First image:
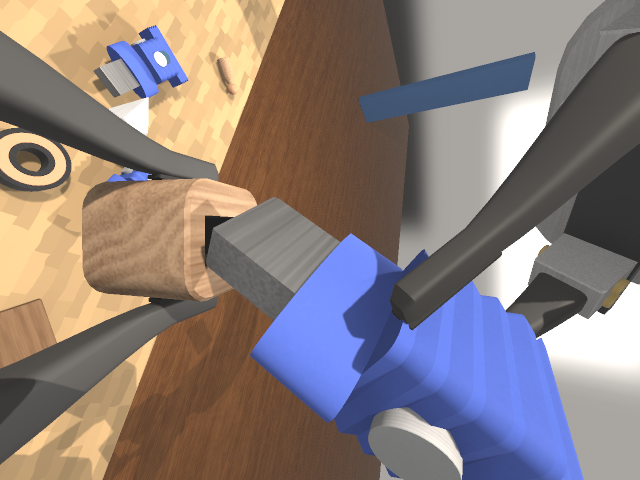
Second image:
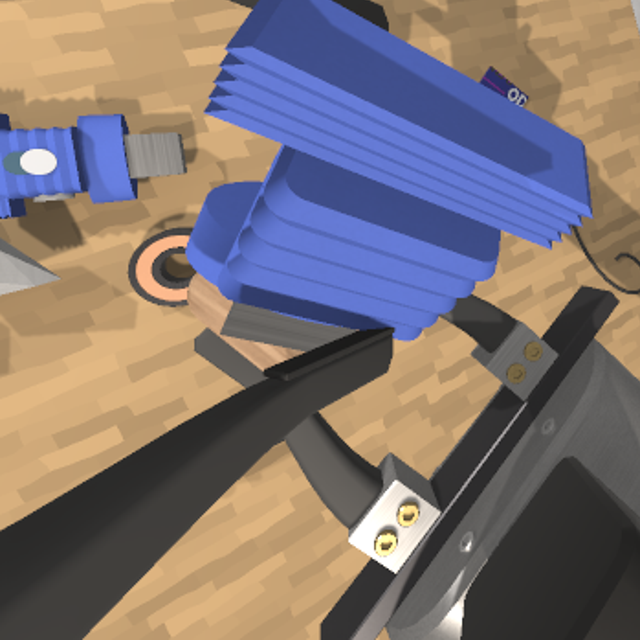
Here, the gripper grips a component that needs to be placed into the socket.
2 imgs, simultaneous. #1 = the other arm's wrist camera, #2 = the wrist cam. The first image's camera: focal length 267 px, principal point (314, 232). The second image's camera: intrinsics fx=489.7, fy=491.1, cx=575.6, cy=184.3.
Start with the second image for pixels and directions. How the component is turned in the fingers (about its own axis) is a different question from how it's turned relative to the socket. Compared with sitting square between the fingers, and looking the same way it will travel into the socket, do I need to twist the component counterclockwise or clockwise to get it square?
counterclockwise

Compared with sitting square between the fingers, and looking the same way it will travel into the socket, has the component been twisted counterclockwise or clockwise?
clockwise

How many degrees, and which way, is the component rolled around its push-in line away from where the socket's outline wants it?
28.3° counterclockwise.

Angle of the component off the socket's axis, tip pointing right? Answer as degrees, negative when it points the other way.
-21.8

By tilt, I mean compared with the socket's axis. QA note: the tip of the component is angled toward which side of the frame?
Left

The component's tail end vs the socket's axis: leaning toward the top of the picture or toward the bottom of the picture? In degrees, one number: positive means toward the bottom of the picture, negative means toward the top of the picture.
-24.8

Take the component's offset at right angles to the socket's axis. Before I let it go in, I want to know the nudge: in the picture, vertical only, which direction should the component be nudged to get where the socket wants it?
Up
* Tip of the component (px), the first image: (242, 226)
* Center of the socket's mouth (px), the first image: (231, 238)
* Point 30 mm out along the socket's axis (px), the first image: (335, 241)
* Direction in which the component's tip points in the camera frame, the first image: [-0.80, -0.57, 0.18]
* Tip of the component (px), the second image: (285, 322)
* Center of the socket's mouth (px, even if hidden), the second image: (286, 297)
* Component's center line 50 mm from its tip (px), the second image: (369, 215)
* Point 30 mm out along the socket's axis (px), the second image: (254, 301)
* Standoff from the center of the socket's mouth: 6 mm
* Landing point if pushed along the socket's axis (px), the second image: (290, 321)
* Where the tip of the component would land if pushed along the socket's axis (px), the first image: (221, 226)

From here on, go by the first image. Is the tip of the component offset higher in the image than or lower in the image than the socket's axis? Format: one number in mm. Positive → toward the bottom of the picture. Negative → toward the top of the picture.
-3
